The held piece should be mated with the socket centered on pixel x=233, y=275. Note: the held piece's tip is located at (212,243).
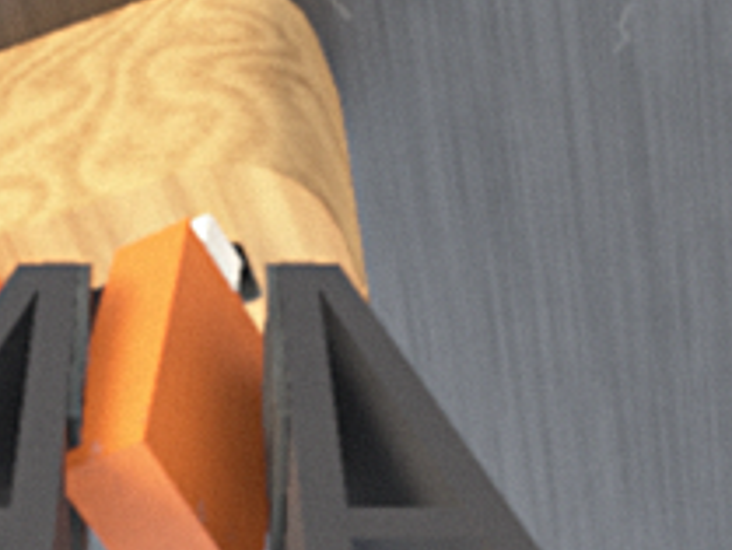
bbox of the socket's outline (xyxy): [202, 240, 263, 309]
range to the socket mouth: 13.4 cm
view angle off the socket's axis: 29°
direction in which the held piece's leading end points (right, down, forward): [0.10, -0.50, 0.86]
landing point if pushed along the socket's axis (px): (212,226)
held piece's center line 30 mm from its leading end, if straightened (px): (211,497)
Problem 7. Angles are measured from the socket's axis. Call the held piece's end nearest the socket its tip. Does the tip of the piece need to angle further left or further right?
Further left
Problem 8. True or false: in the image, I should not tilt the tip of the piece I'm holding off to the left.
False
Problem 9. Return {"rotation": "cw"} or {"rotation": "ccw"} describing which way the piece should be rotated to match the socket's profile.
{"rotation": "cw"}
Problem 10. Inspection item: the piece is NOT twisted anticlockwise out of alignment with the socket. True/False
False
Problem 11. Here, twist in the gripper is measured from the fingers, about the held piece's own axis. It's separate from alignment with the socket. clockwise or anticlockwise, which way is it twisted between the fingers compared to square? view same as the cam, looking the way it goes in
anticlockwise
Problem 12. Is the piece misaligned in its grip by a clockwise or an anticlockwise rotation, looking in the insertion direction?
Anticlockwise
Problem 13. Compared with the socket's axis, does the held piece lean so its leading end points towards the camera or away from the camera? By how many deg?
towards, 2°
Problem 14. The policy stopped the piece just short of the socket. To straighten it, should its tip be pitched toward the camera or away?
Its tip should be pitched away from the camera.
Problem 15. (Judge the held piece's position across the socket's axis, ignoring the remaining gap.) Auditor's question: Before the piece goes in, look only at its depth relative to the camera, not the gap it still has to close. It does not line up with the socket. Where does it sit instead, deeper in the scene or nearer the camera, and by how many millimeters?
Nearer the camera, 4 mm
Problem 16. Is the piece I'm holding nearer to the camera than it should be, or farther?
It's nearer than it should be.
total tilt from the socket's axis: 5°
